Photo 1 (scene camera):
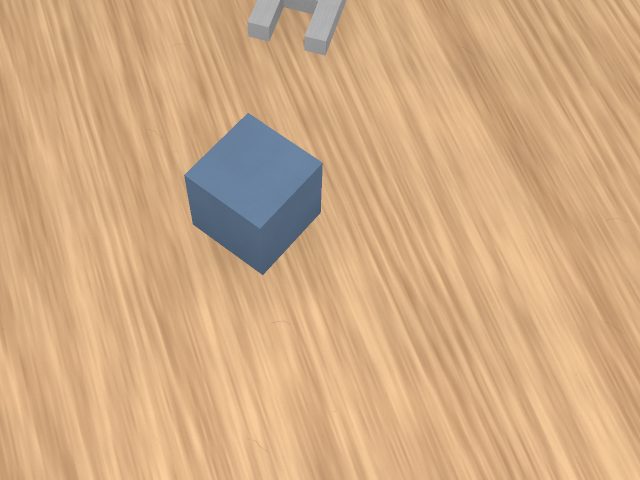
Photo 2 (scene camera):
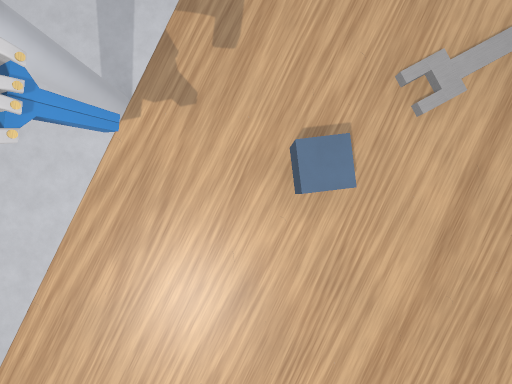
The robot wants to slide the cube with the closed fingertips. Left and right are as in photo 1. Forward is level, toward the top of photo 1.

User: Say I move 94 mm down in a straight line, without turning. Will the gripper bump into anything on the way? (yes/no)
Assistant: no
